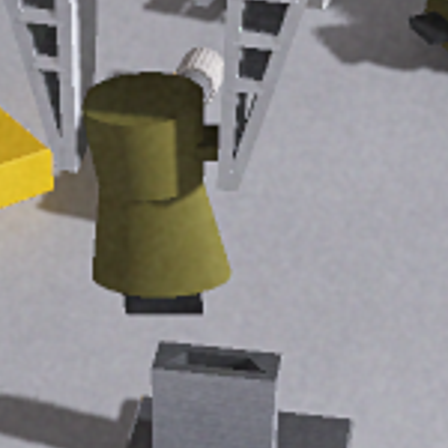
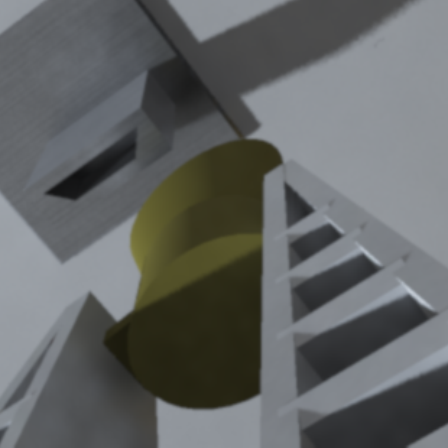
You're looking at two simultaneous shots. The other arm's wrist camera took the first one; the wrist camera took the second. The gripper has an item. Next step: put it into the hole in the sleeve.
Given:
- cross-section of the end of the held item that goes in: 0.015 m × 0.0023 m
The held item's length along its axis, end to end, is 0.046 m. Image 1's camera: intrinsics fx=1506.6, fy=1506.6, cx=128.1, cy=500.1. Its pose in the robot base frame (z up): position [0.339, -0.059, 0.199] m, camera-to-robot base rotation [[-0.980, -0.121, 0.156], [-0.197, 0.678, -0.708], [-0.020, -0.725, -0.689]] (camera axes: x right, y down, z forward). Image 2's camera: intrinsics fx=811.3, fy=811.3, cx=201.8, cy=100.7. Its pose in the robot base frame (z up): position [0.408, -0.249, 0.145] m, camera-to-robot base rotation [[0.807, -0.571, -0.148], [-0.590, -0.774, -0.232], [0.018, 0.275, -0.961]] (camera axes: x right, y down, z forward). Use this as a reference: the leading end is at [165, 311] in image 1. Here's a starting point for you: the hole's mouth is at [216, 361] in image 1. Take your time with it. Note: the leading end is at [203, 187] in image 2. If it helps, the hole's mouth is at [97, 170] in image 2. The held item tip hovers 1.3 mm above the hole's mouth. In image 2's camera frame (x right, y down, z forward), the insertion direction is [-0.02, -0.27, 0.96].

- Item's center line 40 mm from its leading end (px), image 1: [145, 128]
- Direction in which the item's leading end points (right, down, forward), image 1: [0.10, 0.70, 0.71]
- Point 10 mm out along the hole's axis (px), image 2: [90, 195]
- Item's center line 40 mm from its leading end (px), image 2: [221, 298]
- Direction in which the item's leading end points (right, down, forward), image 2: [-0.05, -0.19, 0.98]
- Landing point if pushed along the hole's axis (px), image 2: [203, 184]
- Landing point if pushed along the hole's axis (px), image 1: [165, 317]

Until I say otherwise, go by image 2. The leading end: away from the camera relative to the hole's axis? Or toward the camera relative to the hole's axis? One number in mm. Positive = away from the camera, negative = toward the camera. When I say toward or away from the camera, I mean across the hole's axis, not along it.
0

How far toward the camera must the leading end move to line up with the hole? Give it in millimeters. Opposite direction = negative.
0

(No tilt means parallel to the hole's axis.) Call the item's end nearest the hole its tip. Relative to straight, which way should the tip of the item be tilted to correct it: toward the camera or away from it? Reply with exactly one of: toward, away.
toward

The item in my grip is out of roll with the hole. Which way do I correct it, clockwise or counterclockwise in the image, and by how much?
Clockwise, by 3°.

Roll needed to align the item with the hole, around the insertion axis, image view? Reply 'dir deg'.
cw 3

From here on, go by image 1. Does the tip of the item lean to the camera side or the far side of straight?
It leans to the far side, by 2°.

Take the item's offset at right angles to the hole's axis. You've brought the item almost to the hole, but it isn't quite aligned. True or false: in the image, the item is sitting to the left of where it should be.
True

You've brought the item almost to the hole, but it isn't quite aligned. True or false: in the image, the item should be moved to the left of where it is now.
False

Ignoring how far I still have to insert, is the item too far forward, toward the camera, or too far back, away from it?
It's too far back.

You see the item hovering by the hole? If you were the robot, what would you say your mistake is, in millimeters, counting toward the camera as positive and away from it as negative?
-13 mm
